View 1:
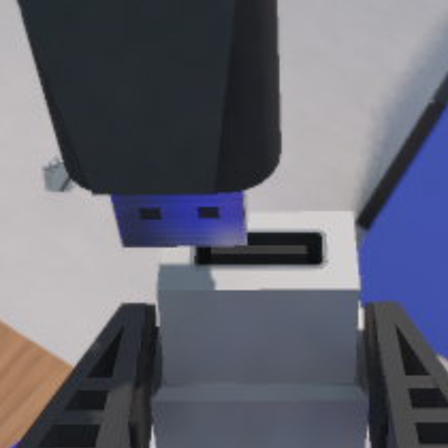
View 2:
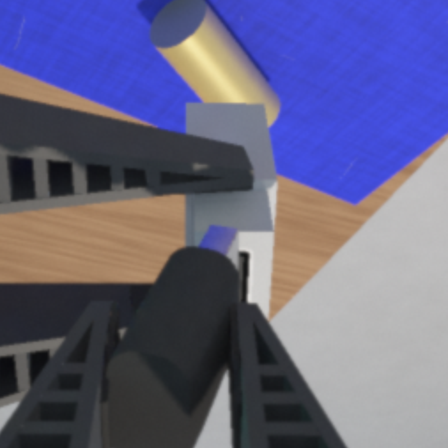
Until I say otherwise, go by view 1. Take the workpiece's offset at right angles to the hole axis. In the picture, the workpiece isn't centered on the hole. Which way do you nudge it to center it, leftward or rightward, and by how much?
Rightward, 7.1 mm
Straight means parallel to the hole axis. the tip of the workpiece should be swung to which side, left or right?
left
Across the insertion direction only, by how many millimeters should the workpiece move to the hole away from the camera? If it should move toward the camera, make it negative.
+1.3 mm
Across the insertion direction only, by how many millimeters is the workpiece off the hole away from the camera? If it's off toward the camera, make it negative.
-1.3 mm
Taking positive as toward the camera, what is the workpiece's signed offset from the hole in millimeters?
+1.3 mm
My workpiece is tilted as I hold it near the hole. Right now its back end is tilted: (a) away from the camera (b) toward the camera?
b
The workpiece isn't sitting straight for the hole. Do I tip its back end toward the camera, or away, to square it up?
Away
